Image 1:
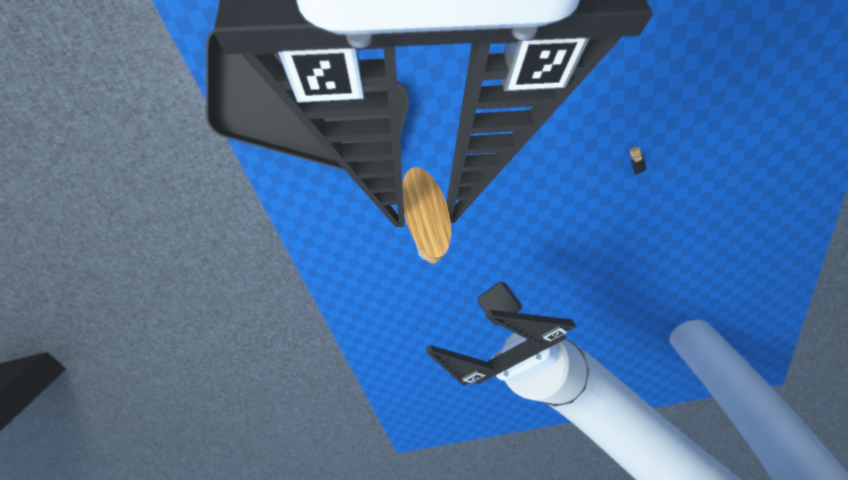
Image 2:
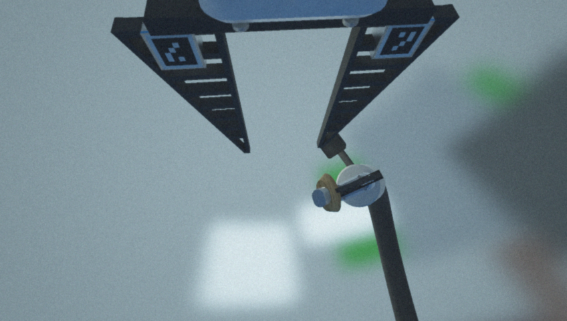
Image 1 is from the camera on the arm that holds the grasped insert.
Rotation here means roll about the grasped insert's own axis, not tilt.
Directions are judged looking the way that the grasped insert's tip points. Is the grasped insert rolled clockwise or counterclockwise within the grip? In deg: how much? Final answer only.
Counterclockwise, 9°
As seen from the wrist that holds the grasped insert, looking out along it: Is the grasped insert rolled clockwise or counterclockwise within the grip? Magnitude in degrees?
Counterclockwise, 9°
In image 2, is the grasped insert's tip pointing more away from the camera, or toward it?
Toward
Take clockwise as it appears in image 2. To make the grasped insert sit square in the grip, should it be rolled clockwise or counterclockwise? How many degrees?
Counterclockwise, 9°
